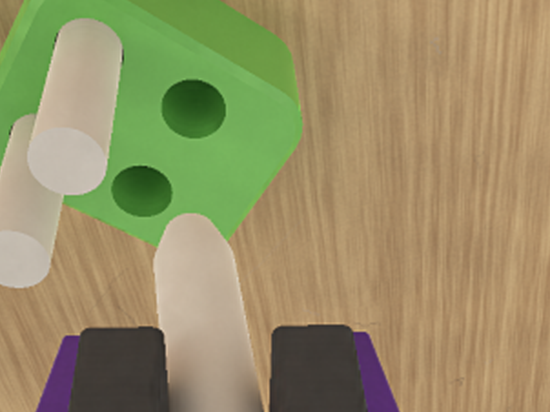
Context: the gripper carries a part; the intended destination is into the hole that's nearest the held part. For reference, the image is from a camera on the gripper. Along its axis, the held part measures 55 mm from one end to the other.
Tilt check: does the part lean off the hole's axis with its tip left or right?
left
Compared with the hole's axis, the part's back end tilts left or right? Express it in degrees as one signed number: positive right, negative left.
5
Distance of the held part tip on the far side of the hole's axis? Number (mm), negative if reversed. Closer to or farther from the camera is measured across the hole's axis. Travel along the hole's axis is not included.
-4.4
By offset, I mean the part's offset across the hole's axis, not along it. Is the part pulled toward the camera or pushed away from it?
pulled
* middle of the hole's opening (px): (193, 109)
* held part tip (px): (190, 234)
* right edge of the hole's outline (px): (226, 111)
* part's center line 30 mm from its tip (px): (210, 376)
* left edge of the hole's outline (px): (161, 107)
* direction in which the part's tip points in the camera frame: [-0.17, -0.70, 0.70]
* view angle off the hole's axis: 28 degrees
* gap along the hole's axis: 45.5 mm
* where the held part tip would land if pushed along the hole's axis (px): (193, 87)
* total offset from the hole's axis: 4.4 mm
